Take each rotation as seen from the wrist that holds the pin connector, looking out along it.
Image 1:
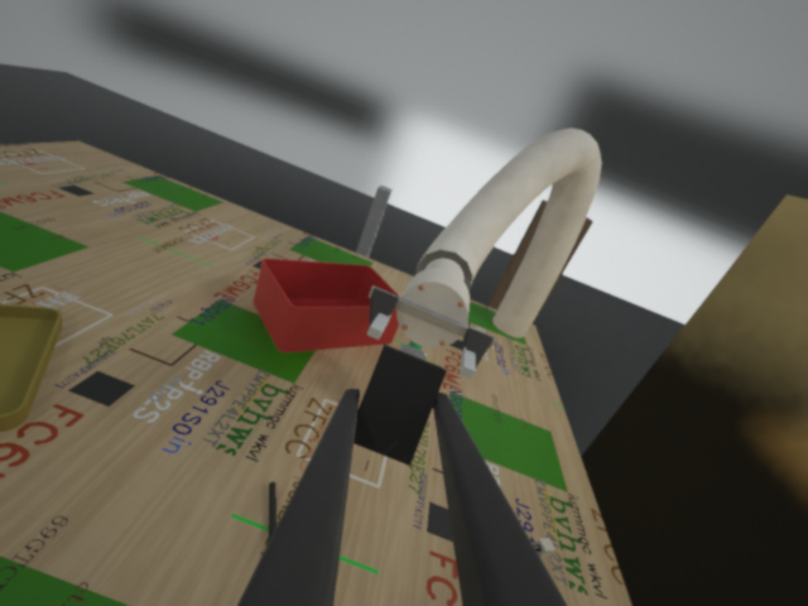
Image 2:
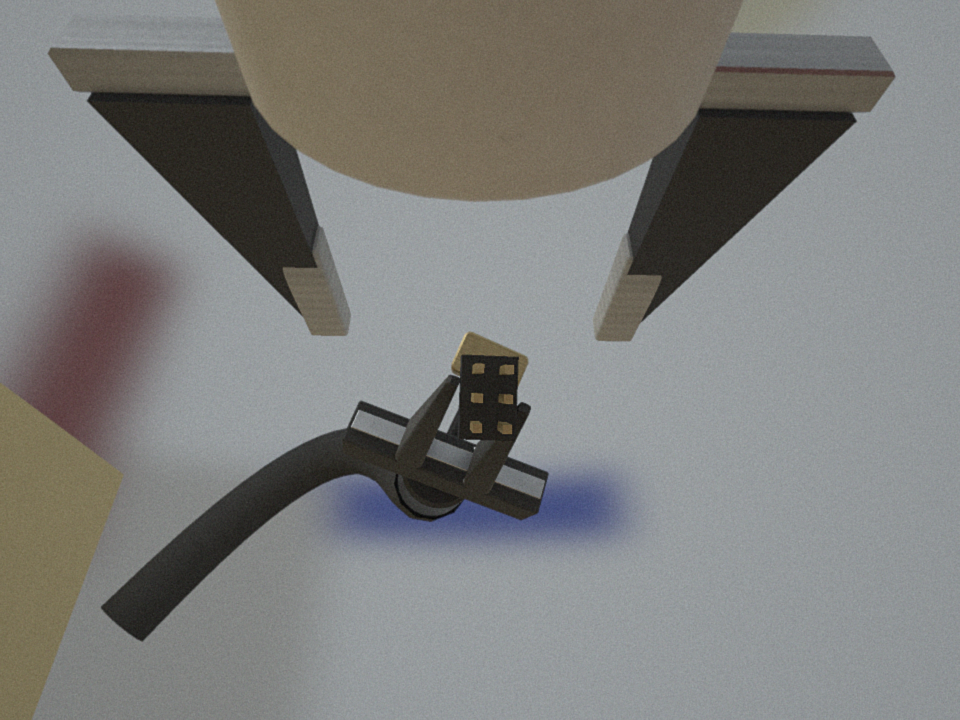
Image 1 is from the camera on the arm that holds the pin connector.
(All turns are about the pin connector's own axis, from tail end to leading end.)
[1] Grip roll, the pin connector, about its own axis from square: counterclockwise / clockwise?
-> Clockwise
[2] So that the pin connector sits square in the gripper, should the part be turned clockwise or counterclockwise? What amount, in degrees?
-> Counterclockwise, 19 degrees
